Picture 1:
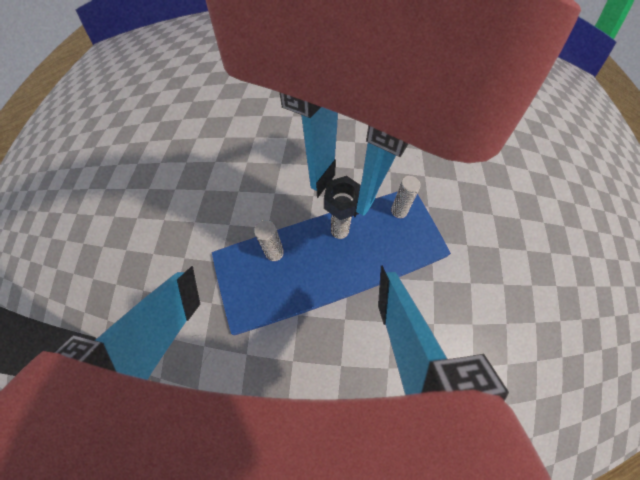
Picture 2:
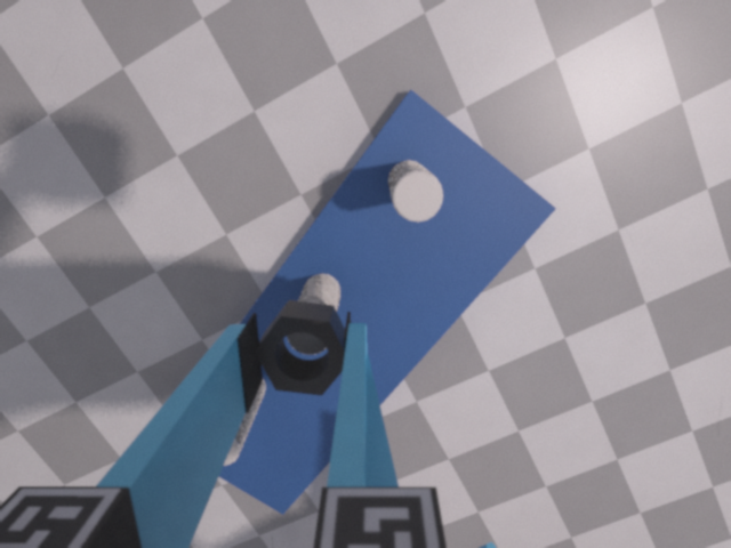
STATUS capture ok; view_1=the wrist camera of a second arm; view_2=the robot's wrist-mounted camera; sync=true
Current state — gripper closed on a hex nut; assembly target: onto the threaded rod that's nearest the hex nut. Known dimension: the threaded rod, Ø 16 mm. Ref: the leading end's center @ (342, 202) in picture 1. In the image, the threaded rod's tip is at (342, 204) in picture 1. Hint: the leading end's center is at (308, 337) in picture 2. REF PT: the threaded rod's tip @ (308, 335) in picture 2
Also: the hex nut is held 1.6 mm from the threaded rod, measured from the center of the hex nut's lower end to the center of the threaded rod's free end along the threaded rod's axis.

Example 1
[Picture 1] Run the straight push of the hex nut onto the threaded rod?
Yes. It's lined up and straight, so guide it straight on.
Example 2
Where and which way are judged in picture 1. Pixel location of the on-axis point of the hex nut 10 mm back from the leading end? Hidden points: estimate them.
(343, 195)
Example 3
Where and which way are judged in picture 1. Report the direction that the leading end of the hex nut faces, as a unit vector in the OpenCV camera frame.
[0.01, 0.41, 0.91]
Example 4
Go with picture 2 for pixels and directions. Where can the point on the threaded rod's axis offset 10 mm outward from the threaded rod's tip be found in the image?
(304, 349)
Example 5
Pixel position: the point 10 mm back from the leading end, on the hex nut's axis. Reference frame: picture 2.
(303, 351)
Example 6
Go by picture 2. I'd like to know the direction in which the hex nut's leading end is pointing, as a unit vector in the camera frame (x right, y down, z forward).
[0.02, -0.30, 0.95]
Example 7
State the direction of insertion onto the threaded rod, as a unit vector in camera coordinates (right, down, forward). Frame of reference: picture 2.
[0.02, -0.30, 0.95]
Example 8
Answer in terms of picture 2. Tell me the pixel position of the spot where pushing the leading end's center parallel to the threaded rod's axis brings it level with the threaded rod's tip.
(308, 335)
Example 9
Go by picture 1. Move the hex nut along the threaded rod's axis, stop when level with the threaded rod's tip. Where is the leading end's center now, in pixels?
(342, 204)
